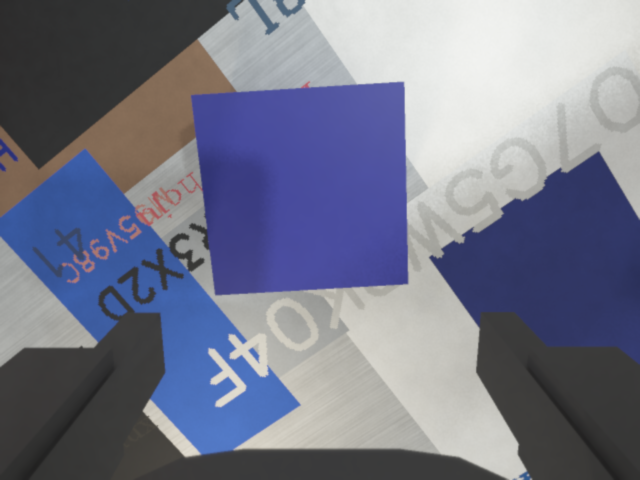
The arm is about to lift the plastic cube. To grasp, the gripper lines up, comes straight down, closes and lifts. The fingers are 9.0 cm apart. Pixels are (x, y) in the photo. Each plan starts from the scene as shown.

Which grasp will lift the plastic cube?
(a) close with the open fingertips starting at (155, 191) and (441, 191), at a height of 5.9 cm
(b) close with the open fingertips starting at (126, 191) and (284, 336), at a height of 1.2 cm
(a)

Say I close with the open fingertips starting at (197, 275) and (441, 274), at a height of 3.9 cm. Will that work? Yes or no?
Yes

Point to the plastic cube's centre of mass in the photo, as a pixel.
(307, 180)

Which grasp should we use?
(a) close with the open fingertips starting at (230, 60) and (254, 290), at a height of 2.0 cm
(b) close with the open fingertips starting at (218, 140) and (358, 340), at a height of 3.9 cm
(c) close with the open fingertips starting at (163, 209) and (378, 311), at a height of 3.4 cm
(a)

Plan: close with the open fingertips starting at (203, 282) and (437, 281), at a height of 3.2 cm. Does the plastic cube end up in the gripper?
Yes.

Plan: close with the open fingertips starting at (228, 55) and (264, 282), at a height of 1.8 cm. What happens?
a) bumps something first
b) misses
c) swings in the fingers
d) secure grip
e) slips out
d

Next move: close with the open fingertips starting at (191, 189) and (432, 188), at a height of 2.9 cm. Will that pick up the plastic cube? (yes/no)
yes
